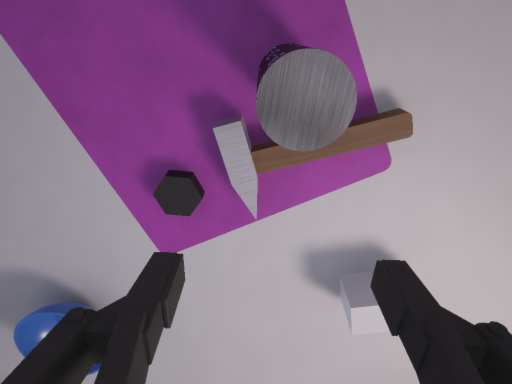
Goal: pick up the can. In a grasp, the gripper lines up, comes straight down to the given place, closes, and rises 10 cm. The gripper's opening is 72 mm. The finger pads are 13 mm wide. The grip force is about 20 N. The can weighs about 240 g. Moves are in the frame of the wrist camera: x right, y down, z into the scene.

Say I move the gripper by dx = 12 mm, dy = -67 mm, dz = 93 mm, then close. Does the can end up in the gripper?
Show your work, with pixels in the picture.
Open fingertips: (234, 134) and (340, 138)
Their height above the table: 96 mm
Way in: clear.
The fingers overlap it by 38 mm from their tips.
They meet a corner or a slope.
That's too steep for friction to hold.
Answer: No

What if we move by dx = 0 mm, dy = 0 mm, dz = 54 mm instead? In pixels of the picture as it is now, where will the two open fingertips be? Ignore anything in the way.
(207, 243) and (337, 248)

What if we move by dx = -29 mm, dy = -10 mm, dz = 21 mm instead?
(130, 232) and (291, 238)

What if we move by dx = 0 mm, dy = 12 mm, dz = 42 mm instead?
(202, 270) and (342, 274)
